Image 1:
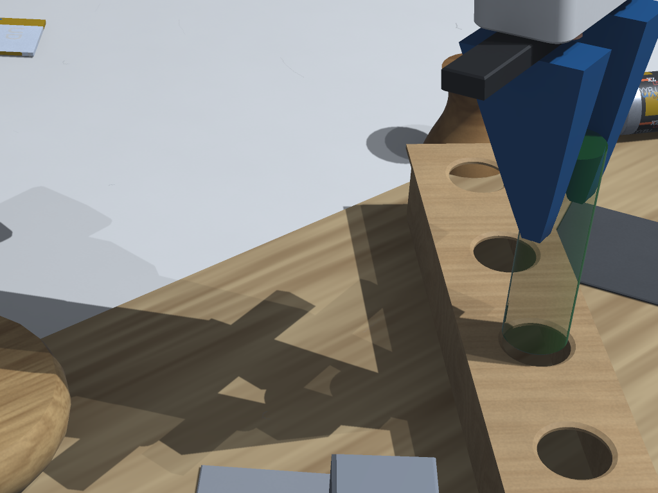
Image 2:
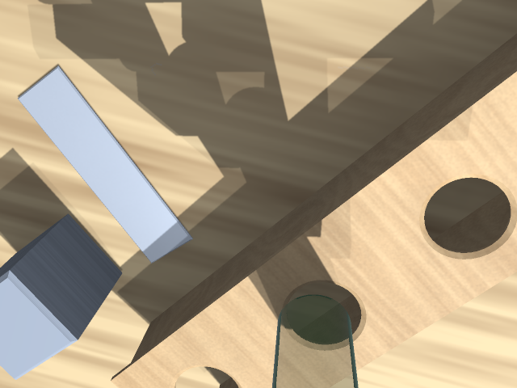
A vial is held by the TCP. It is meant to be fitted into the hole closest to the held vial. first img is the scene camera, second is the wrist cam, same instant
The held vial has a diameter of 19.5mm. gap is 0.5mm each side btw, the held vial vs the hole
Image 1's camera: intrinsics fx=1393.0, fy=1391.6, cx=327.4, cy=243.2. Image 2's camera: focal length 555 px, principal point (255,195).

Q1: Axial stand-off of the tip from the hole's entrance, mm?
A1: 3.6 mm
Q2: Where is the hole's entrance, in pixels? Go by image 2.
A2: (323,316)
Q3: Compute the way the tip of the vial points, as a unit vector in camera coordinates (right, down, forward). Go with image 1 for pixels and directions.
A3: [-0.07, 0.83, 0.55]
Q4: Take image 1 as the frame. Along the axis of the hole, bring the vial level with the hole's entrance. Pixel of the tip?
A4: (532,345)
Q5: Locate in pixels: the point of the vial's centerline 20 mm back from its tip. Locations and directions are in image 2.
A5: (314,374)
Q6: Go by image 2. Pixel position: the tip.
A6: (313,323)
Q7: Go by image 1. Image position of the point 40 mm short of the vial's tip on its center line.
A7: (556,222)
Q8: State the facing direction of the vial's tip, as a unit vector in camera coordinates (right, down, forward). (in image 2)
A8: [0.09, -0.39, 0.92]
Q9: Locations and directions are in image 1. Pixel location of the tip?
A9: (534,336)
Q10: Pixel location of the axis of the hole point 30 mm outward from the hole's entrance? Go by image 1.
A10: (551,260)
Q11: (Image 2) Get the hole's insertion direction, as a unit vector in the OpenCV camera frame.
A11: [0.12, -0.39, 0.91]
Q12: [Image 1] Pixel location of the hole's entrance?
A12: (536,341)
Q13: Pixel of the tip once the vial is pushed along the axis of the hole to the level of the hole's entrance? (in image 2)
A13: (314,315)
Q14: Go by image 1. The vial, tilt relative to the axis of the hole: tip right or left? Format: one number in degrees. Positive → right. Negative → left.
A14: -0.8
